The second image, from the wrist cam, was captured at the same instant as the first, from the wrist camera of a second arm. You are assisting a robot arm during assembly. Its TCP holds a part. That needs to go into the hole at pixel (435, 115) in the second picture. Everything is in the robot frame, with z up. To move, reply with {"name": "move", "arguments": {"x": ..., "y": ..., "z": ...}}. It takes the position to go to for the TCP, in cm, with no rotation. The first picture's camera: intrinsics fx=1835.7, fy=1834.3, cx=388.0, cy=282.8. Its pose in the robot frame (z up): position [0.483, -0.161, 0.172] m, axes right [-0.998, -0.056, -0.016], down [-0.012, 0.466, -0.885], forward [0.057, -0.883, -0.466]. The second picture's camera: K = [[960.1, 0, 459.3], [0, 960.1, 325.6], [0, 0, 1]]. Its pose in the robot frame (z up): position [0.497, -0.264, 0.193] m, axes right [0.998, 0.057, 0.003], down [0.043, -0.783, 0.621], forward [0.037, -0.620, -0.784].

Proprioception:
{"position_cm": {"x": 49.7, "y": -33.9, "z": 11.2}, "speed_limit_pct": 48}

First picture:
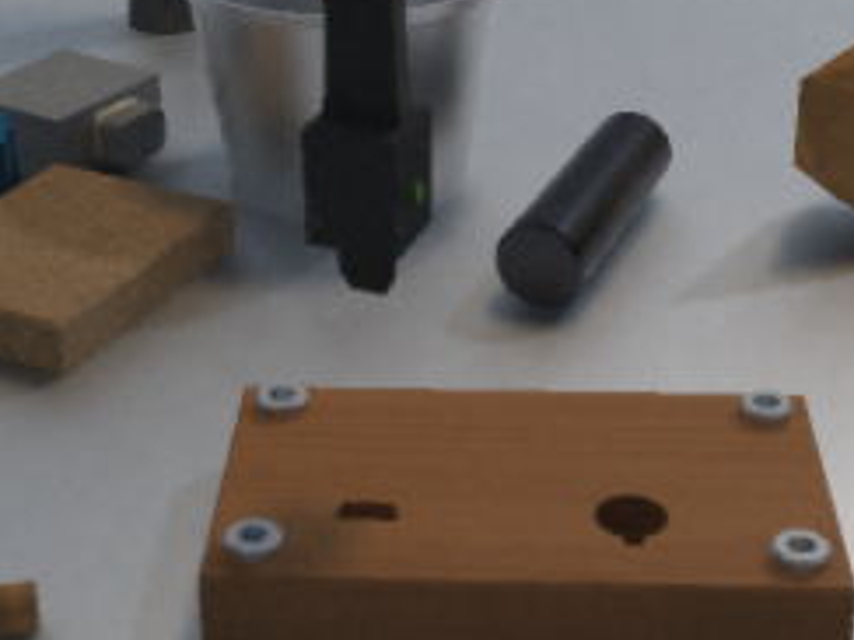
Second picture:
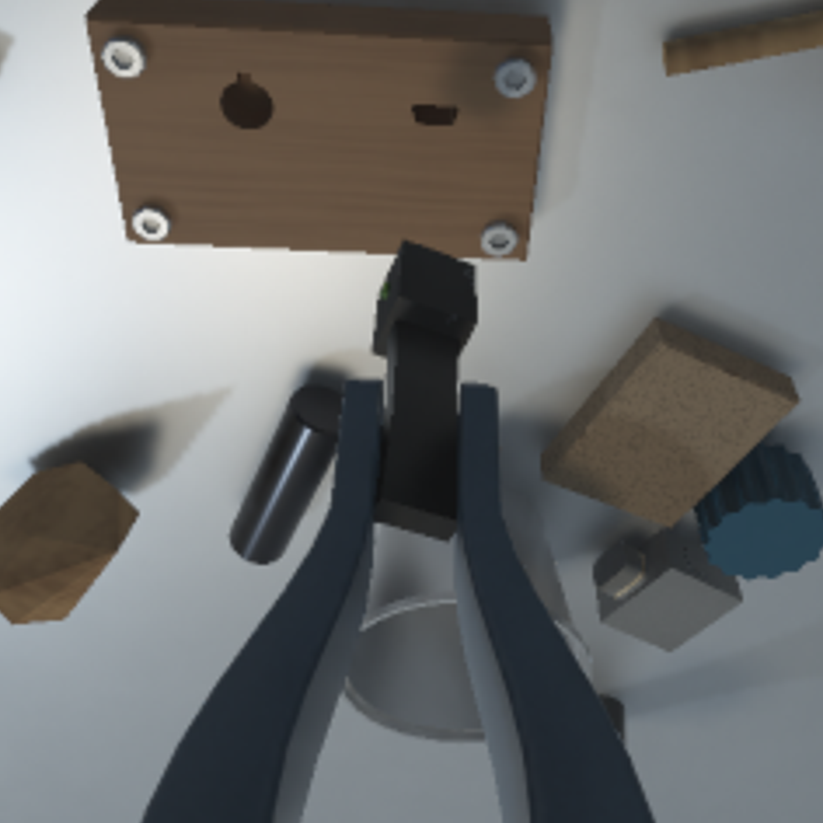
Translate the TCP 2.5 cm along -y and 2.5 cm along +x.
{"name": "move", "arguments": {"x": 52.2, "y": -36.4, "z": 11.2}}
